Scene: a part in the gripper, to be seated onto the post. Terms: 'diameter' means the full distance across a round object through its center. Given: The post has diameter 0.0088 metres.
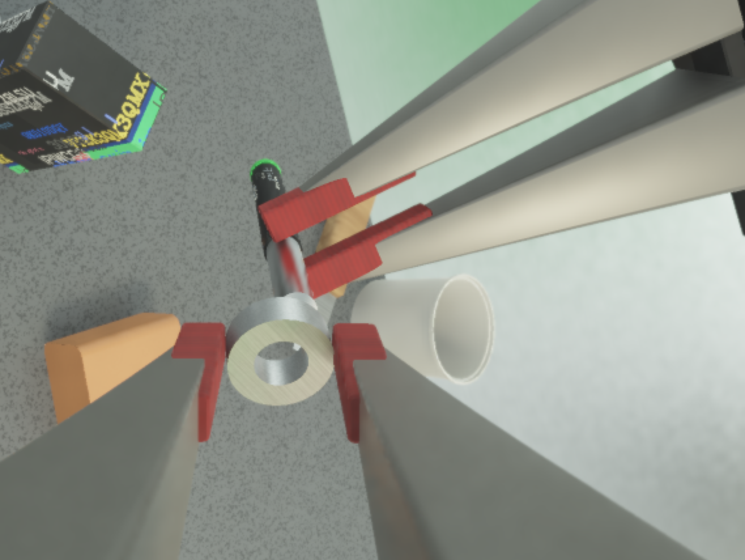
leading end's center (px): [276, 339]
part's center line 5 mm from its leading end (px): [279, 354]
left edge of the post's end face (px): [276, 315]
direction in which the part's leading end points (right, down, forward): [-0.10, -0.46, 0.88]
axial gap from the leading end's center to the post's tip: 11 mm
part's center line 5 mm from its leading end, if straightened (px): [278, 351]
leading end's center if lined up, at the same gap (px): [302, 334]
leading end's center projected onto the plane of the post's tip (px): [272, 315]

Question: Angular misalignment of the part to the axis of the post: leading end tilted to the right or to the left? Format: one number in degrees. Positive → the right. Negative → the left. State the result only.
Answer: -0.3

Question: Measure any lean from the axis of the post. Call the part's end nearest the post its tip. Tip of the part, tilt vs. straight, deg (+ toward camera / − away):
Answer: 10.5°
